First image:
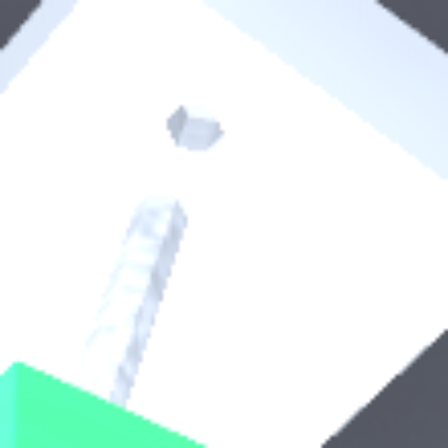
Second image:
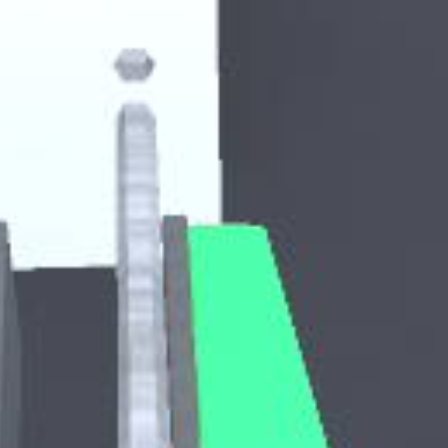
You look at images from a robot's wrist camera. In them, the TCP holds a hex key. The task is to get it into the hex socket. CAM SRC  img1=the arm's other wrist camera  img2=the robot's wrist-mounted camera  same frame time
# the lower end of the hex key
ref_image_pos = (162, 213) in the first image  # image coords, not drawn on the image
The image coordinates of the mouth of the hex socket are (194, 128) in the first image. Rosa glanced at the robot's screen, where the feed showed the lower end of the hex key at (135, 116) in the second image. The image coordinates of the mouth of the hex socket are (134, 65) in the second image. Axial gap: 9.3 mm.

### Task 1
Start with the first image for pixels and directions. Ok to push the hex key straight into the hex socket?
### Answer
Yes. It's lined up and straight, so push it straight in.
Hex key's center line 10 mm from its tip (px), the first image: (125, 317)
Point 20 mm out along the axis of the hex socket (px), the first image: (124, 327)
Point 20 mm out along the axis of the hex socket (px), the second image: (137, 187)
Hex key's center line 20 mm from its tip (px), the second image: (139, 254)
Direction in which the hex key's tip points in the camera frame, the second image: [0.02, -0.42, 0.91]
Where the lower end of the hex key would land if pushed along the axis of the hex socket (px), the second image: (134, 63)
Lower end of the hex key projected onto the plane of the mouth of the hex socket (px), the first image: (192, 126)

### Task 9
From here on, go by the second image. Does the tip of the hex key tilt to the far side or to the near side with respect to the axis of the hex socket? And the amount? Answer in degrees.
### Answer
0 degrees
